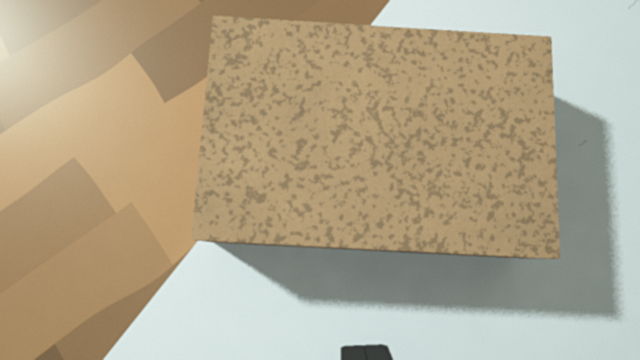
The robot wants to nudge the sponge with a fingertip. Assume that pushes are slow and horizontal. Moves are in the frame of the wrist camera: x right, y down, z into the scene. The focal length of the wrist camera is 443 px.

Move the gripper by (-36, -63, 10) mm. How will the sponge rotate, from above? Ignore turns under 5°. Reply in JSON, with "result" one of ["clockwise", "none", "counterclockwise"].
{"result": "clockwise"}
